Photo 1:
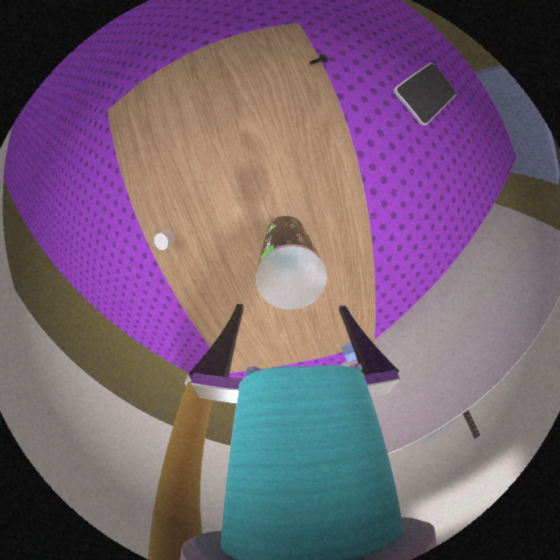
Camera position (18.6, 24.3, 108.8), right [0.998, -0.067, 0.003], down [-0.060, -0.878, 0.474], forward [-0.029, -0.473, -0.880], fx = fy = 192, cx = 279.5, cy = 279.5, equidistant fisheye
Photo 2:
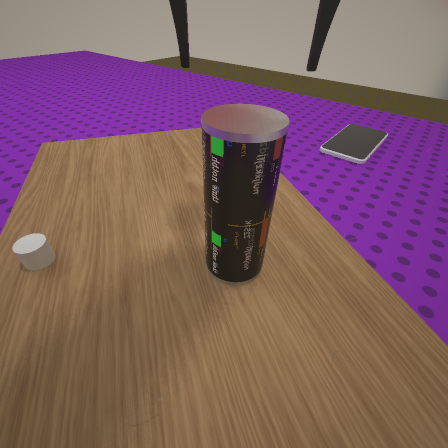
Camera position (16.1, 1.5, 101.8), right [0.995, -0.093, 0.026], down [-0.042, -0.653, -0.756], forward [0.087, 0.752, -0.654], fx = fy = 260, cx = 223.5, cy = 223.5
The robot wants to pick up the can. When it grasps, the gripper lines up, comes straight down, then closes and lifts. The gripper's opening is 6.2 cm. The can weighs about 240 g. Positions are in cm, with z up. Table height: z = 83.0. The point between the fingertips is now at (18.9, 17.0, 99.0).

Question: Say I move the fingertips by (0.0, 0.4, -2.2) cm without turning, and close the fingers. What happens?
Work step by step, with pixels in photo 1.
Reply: Open fingertips: (247, 283) and (332, 285)
Their height above the table: 13.8 cm
Way in: clear.
Between the pads: nothing. They close 0.4 cm short of it.
Answer: The fingers miss it, and close on air.

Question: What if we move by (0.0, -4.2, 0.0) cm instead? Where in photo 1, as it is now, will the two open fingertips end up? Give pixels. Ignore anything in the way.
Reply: (253, 350) and (332, 349)

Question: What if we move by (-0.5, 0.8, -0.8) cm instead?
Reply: (235, 290) and (329, 292)

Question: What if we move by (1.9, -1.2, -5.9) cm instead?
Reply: (276, 277) and (341, 279)

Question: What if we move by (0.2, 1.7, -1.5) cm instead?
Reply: (245, 271) and (338, 273)
